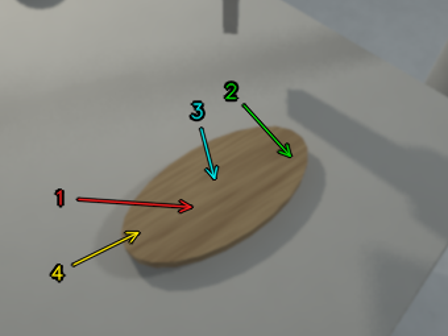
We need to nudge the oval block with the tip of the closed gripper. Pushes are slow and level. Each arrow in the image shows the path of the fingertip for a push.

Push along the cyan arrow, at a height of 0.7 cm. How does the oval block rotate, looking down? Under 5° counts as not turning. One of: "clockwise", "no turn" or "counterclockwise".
no turn
